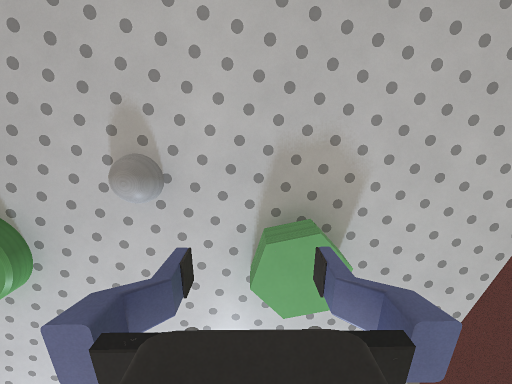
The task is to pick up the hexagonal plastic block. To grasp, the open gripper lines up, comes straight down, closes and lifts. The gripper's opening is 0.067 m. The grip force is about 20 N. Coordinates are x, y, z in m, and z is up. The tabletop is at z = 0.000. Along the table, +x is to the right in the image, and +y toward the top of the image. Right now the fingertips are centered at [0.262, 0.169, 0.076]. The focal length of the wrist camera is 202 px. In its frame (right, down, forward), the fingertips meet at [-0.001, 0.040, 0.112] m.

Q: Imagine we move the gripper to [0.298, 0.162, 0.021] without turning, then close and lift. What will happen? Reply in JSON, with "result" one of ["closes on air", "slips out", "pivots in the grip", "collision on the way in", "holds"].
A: {"result": "slips out"}

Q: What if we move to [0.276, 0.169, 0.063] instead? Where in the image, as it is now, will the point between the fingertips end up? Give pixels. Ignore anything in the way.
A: [276, 250]

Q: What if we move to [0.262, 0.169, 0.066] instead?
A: [252, 253]
